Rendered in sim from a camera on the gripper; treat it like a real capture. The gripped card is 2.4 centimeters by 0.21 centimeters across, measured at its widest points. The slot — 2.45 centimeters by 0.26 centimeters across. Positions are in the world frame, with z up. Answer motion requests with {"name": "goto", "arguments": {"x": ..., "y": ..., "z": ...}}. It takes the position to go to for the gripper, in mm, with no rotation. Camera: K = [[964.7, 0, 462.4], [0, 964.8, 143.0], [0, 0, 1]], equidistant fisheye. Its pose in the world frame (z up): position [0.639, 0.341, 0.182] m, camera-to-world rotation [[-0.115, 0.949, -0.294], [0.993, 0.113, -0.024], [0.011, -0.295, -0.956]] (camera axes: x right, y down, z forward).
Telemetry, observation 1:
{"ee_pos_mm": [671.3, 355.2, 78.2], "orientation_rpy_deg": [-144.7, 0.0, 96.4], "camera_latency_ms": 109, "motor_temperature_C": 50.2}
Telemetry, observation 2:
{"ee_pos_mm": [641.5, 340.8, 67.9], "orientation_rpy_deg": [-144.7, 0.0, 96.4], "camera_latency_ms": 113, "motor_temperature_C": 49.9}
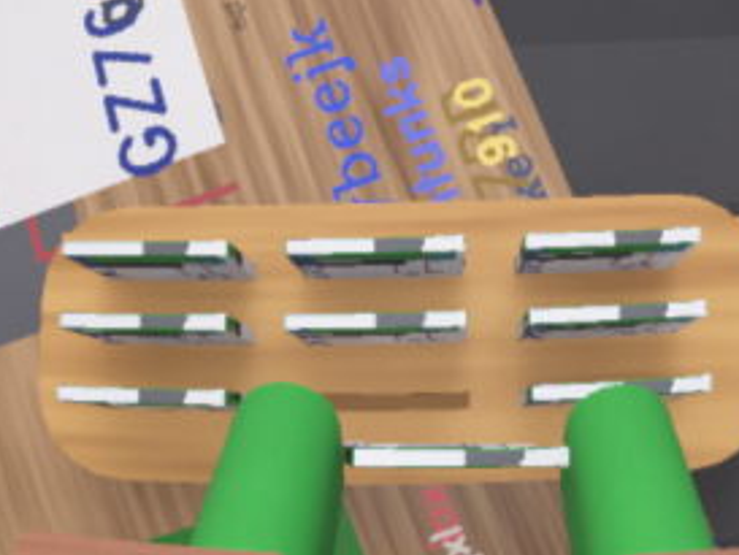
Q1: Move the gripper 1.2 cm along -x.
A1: {"name": "goto", "arguments": {"x": 629.5, "y": 340.8, "z": 67.9}}
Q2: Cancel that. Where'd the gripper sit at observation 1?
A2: [671.3, 355.2, 78.2]
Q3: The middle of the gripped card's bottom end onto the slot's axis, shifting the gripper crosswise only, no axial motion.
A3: {"name": "goto", "arguments": {"x": 635.0, "y": 335.0, "z": 67.9}}
